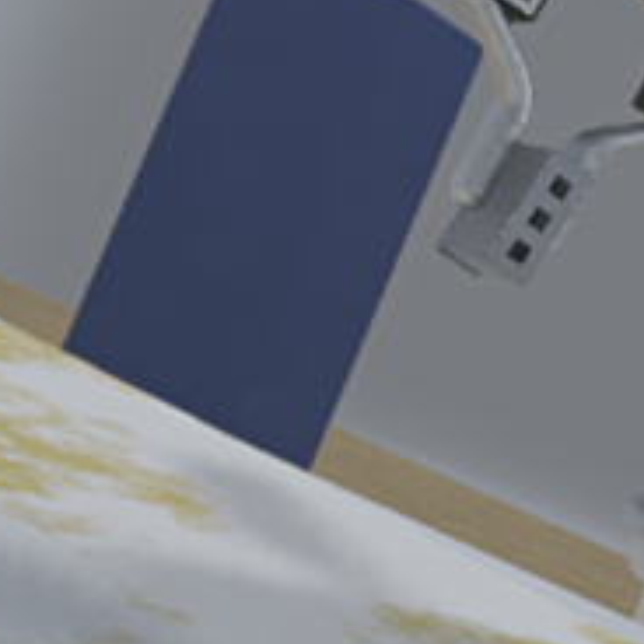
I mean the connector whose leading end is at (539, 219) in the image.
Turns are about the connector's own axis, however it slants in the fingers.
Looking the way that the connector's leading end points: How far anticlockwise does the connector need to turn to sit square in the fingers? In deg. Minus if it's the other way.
-5
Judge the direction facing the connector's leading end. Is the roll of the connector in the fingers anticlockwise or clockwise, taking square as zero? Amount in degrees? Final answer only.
clockwise, 5 degrees
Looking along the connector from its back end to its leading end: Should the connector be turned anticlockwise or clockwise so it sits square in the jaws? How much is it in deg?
clockwise, 5 degrees
